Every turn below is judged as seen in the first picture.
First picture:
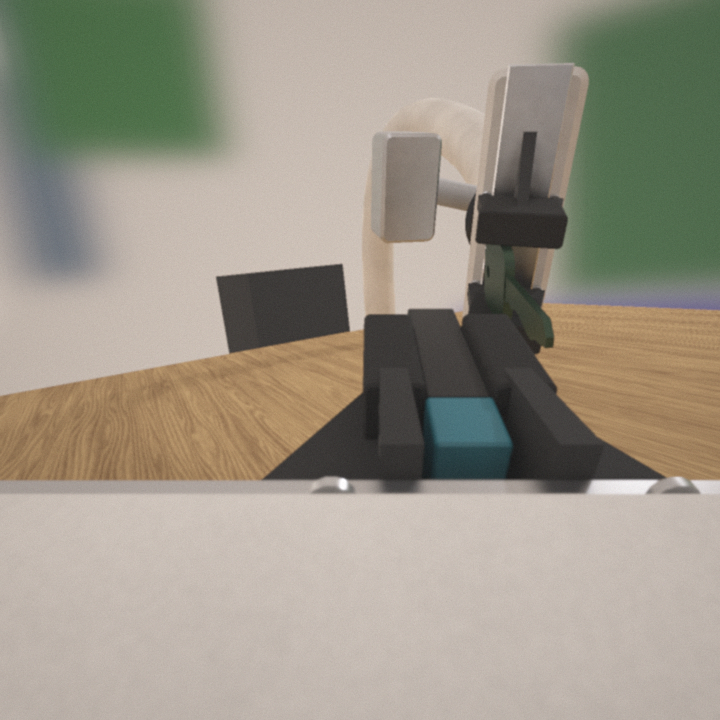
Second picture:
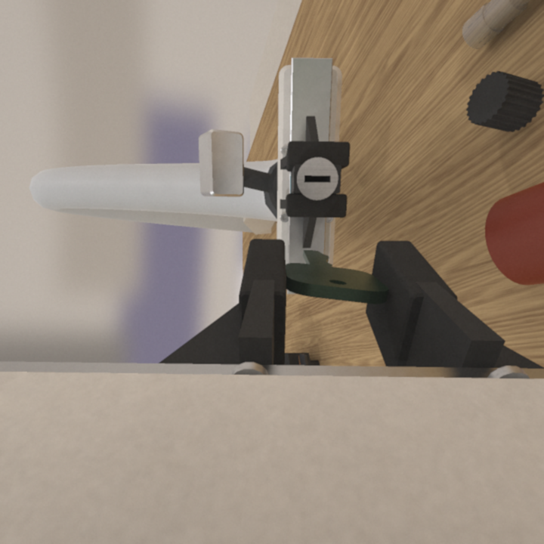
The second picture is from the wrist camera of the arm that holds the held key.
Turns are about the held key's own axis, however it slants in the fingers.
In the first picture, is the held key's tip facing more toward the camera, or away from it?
toward

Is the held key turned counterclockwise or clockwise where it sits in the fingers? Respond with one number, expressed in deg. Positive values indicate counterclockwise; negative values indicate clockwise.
6
